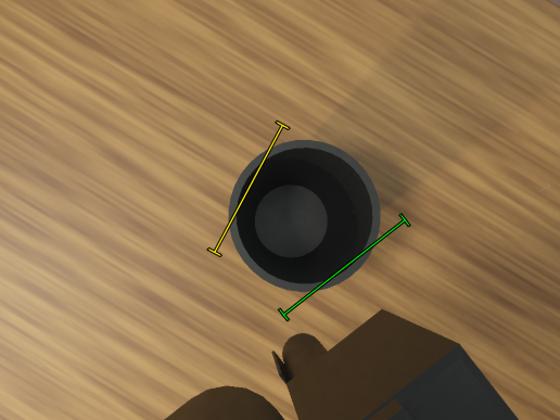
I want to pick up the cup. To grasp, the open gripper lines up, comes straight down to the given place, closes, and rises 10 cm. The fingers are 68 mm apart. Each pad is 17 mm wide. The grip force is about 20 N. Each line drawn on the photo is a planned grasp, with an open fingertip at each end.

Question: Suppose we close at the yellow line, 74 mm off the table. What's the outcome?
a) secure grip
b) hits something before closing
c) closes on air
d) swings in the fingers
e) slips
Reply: e
